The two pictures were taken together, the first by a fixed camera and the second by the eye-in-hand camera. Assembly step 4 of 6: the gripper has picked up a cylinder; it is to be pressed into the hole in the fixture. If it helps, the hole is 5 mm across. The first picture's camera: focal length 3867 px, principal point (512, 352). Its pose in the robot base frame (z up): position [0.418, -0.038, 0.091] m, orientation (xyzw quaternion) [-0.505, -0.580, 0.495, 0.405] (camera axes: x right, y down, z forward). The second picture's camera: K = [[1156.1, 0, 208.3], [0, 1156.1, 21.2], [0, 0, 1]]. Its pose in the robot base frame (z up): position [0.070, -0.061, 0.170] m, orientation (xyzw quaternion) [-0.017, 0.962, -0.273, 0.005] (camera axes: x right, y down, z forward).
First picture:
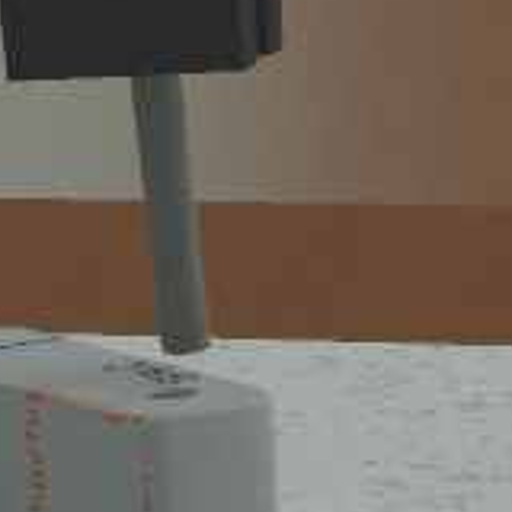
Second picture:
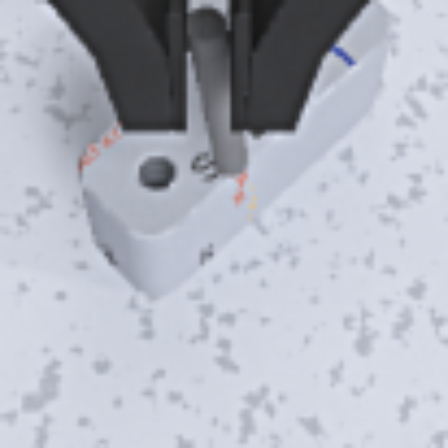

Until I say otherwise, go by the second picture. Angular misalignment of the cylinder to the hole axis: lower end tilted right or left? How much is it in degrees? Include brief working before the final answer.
Lower end at (231, 161)
30 mm back along its center line: (208, 42)
If it were straight, that would be at (236, 50)
The difference has a component of 27.0 px left
At about 8.73 px/mm, that's 27.0 / 8.73 = 3.1 mm
Its tail end leans asin(3.1 / 30) = 6° that way, so its lower end points right
=> right, 6 degrees
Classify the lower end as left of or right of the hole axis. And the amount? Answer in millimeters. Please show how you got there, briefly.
Lower end at (231, 161), hole at (156, 170)
Gap along the axis ≈ 2.3 mm
Pushed straight in, it lands at (231, 168)
Its miss has a component of 75.2 px right
Scale that way ≈ 7.25 px/mm
Offset = 75.2 / 7.25 = 10.4 mm
=> right, 10.4 mm
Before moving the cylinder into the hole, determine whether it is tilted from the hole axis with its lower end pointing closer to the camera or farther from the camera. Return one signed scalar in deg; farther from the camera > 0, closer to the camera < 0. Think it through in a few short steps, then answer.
If it were straight, the cylinder would be seen about 25° from end-on
It's seen about 28° from end-on
Its tail end leans 28 - 25 = 3° farther from the camera, so its lower end points closer to the camera
=> -3
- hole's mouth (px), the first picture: (167, 392)
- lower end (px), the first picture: (186, 347)
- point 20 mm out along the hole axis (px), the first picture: (156, 177)
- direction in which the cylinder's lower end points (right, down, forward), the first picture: [0.08, 0.96, 0.28]
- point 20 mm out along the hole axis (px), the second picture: (150, 103)
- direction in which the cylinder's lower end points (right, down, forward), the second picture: [0.10, 0.56, 0.82]
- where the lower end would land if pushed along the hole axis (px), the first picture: (187, 371)
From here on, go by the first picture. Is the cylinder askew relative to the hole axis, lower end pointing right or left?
right
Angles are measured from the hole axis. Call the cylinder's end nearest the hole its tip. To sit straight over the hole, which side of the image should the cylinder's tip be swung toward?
Left
